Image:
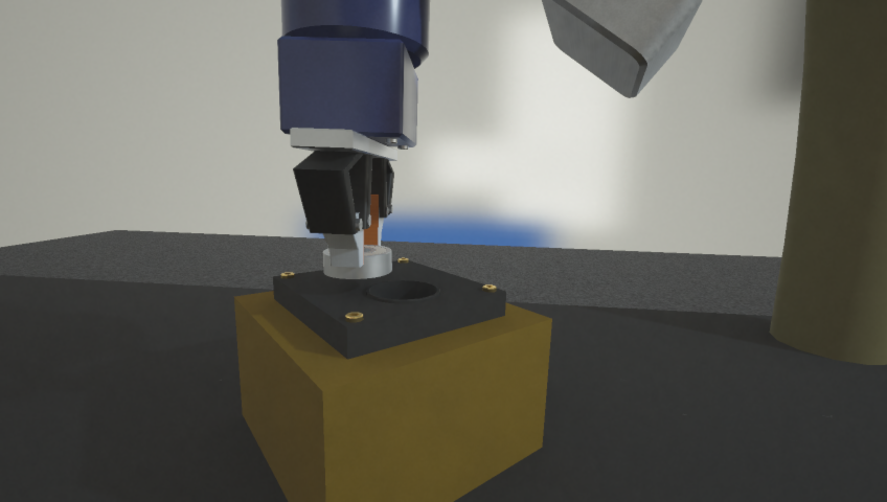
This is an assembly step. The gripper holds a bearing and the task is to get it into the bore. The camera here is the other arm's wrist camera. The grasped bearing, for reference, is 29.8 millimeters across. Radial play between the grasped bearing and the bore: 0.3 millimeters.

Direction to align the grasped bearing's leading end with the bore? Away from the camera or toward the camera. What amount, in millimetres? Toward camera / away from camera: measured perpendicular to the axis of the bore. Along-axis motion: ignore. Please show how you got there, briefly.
Leading end at [358, 270], bore at [403, 289]
Gap along the axis ≈ 7.6 mm
Pushed straight in, it lands at [358, 287]
Its miss has a component of 2.9 px away from the camera
Scale that way ≈ 0.61 px/mm
Offset = 2.9 / 0.61 = 4.8 mm
Answer: Toward, 4.8 mm
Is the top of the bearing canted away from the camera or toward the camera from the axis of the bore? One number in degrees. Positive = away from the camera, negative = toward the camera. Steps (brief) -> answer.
If it were straight, the bearing would be seen about 77° from end-on
It's seen about 77° from end-on
Its top leans 77 - 77 = 0°
Answer: 0
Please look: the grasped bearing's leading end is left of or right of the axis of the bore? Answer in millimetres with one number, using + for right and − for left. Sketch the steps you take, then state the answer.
Leading end at [358, 270], bore at [403, 289]
Gap along the axis ≈ 7.6 mm
Pushed straight in, it lands at [358, 287]
Its miss has a component of 45.0 px left
Scale that way ≈ 2.26 px/mm
Offset = 45.0 / 2.26 = 19.9 mm
Answer: -19.9
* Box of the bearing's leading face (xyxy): [323, 263, 391, 279]
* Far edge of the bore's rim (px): [401, 280]
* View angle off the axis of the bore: 74°
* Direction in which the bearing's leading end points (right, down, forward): [-0.01, 0.98, 0.19]
